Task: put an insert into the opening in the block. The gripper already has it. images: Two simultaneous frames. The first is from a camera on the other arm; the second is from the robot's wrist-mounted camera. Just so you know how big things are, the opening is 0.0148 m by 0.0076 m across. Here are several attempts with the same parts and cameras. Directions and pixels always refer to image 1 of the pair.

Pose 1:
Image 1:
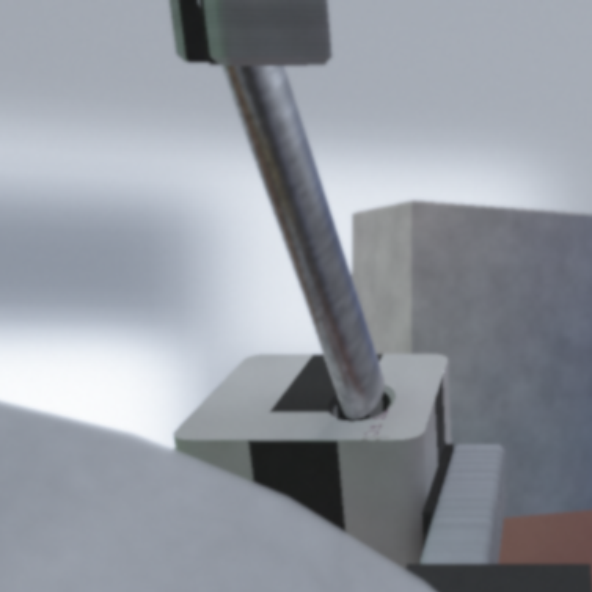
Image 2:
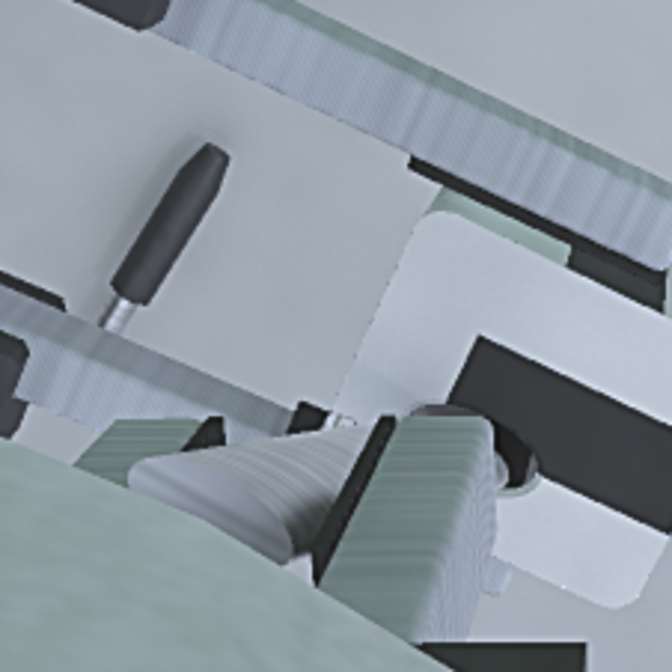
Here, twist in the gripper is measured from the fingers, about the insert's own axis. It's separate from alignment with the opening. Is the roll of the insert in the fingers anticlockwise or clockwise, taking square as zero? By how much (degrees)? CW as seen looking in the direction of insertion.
28 deg clockwise
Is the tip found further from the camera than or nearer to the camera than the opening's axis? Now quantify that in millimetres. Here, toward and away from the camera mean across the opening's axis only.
1.6 mm nearer
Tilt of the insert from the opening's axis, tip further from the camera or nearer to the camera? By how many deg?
11 deg further
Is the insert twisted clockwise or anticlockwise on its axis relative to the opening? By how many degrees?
1 deg clockwise
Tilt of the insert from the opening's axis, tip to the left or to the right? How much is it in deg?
12 deg right
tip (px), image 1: (363, 393)

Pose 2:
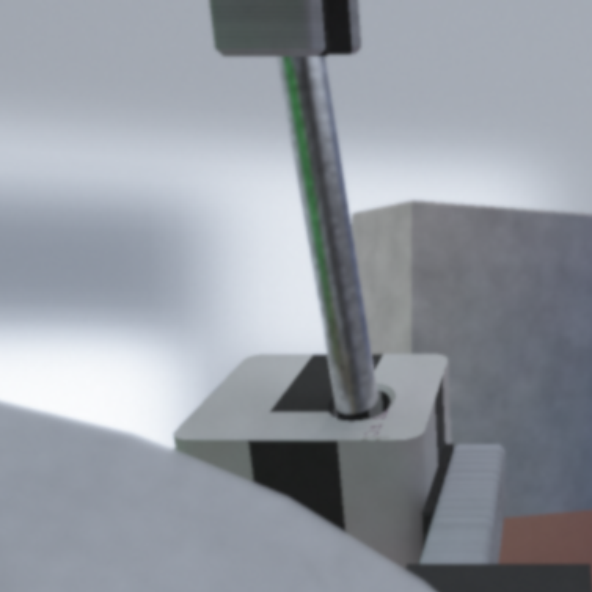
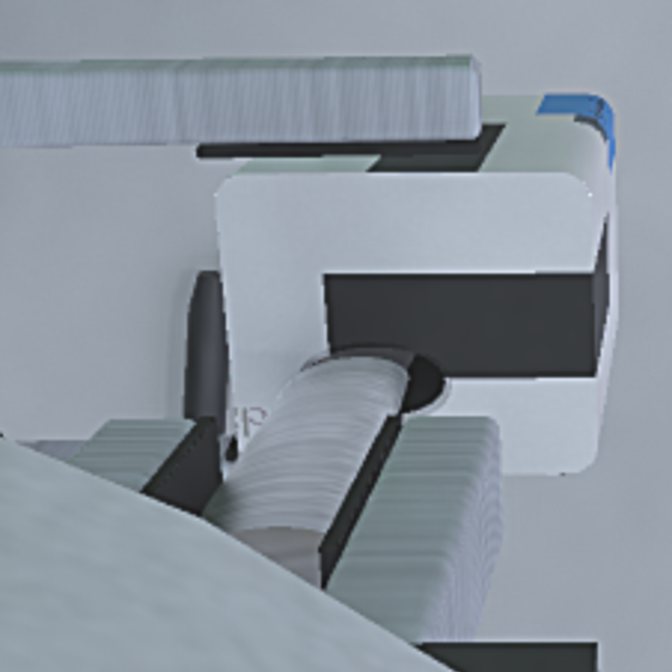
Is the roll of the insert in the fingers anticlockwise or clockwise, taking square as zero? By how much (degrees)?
7 deg anticlockwise
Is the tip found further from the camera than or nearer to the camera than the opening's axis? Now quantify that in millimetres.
2.7 mm nearer
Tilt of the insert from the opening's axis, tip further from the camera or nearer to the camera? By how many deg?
6 deg nearer
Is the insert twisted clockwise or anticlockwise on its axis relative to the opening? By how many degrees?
7 deg anticlockwise
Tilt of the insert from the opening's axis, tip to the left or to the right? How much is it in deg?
5 deg right
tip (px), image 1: (357, 402)

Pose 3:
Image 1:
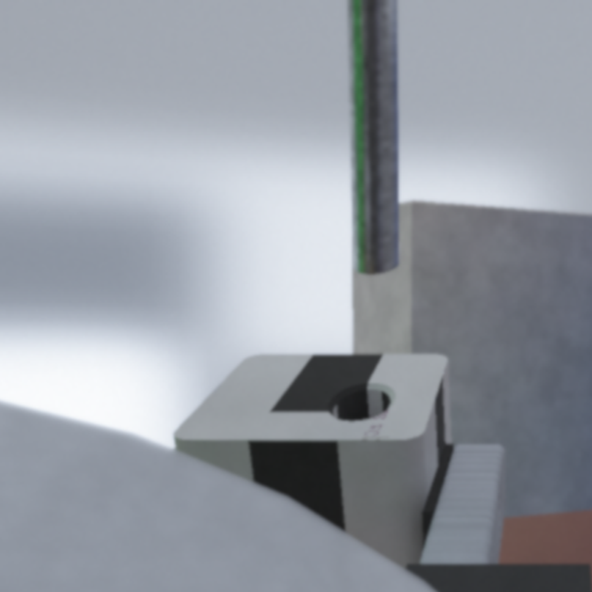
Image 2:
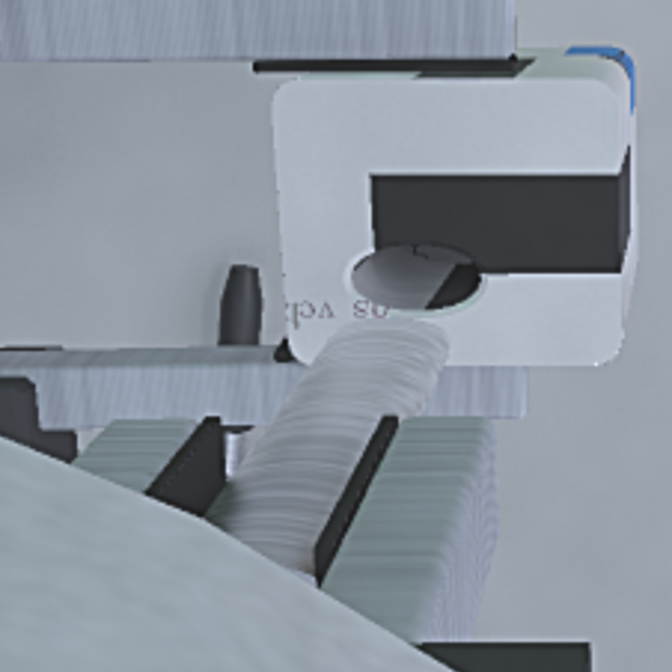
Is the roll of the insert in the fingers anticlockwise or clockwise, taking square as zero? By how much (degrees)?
0 deg
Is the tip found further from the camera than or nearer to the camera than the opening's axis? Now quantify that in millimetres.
0.6 mm nearer
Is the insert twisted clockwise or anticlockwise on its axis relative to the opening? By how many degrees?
0 deg
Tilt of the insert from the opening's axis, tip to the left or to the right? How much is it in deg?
3 deg left
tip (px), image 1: (376, 264)

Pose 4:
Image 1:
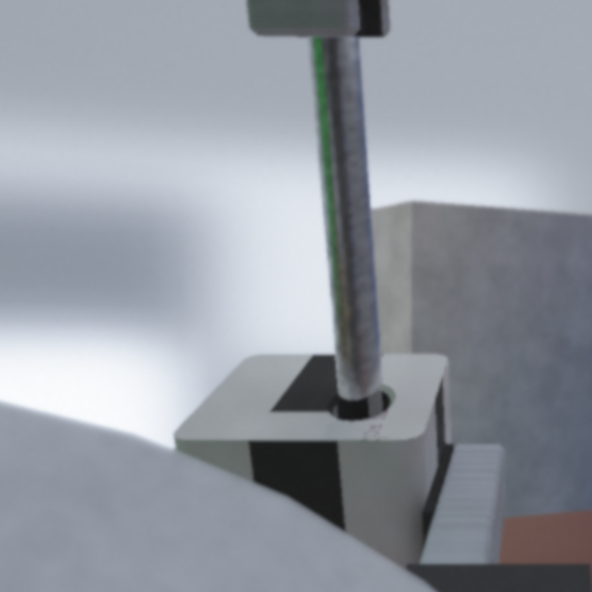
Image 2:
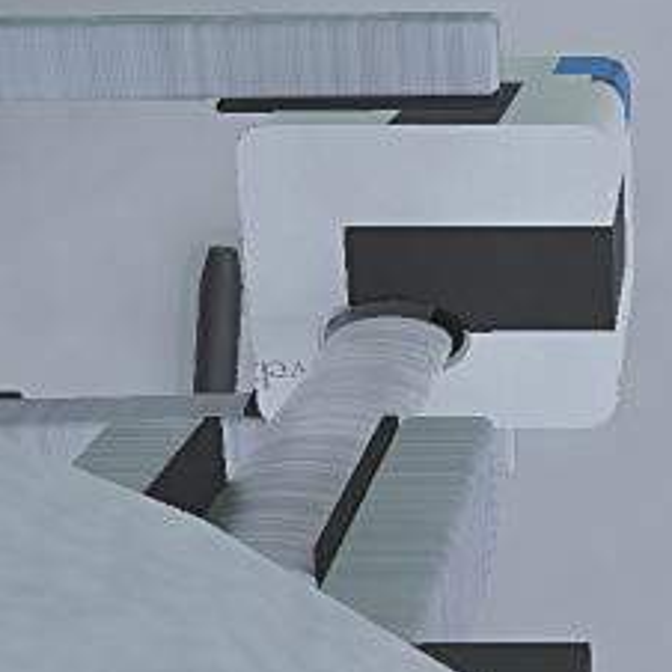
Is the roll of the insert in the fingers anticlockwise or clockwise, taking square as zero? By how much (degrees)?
0 deg
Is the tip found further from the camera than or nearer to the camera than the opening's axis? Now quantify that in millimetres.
0.0 mm
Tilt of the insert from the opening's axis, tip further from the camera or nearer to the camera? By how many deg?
0 deg
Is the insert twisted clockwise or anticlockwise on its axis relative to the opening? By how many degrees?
0 deg
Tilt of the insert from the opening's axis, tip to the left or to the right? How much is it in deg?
0 deg
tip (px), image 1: (360, 384)

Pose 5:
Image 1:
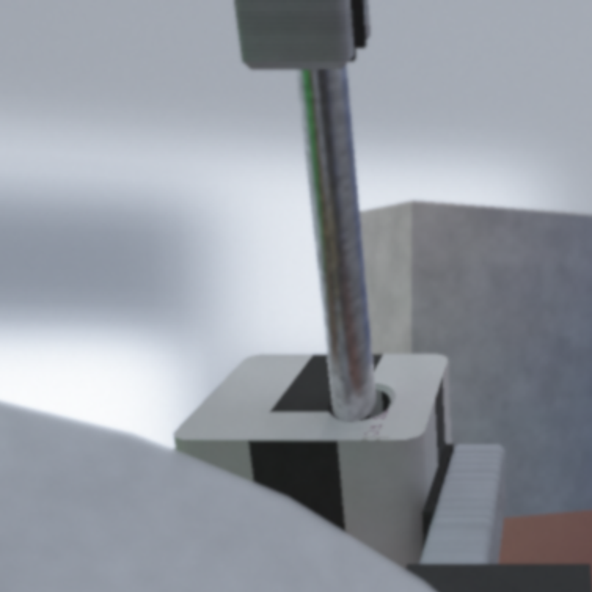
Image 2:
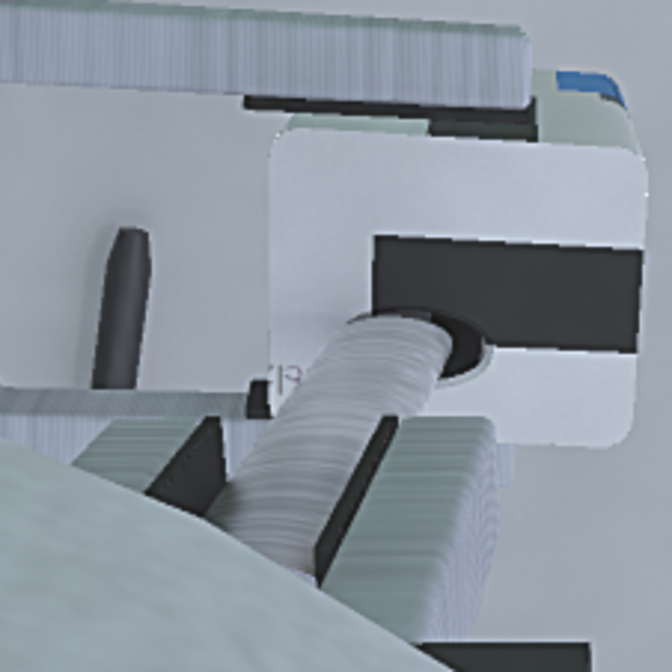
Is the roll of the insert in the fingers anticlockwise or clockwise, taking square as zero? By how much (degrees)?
0 deg
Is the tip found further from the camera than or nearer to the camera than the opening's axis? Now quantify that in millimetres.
2.4 mm nearer
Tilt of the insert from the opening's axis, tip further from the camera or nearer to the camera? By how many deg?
5 deg further
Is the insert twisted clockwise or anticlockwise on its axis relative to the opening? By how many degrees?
5 deg anticlockwise
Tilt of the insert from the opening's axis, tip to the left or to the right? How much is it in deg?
1 deg right
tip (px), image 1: (354, 402)
